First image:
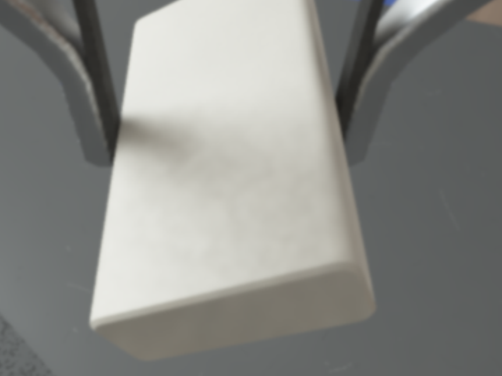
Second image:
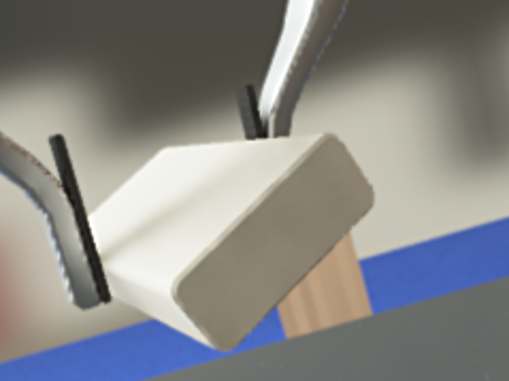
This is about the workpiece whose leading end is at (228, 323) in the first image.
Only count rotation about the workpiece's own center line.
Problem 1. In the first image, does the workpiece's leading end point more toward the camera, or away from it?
toward
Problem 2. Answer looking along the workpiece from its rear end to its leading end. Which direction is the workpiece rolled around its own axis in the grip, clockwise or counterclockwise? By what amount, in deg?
clockwise, 25 degrees
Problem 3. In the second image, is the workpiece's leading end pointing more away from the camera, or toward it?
toward
